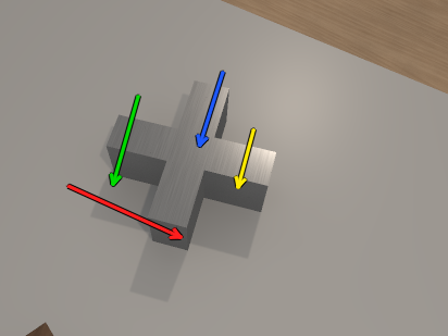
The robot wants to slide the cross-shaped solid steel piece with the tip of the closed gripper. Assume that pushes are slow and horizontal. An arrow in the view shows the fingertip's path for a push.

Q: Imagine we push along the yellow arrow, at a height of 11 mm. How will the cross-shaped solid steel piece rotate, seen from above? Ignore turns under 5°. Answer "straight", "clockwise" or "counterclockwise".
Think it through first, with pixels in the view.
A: The push goes from (253, 129) to (238, 186).
In the view, it goes mostly down.
The center of mass is at (191, 164). Projected to the push's height, it's at (191, 169).
The push's line passes right of the center of mass.
Pushing down, right of the center of mass, turns it clockwise.
Answer: clockwise
